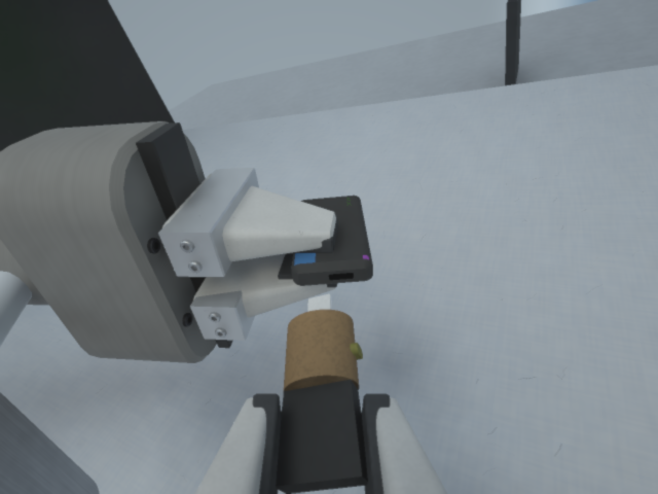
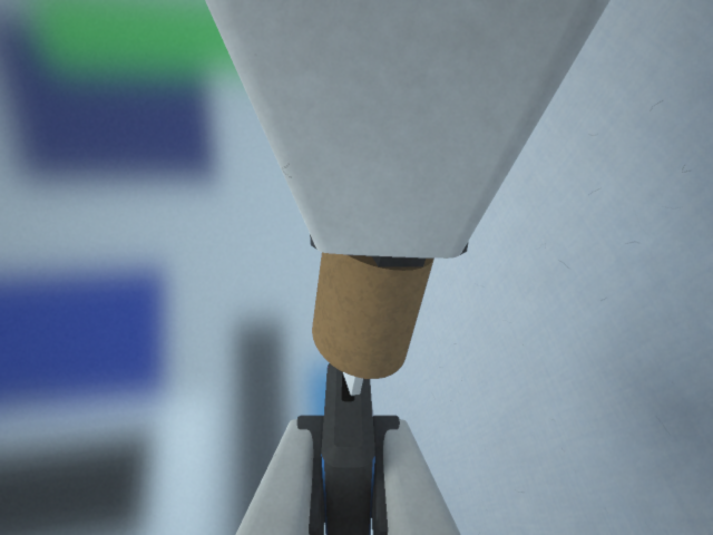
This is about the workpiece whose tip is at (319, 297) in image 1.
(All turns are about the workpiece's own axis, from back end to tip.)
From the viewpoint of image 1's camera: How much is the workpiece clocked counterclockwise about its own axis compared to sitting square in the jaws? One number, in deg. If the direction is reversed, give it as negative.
21
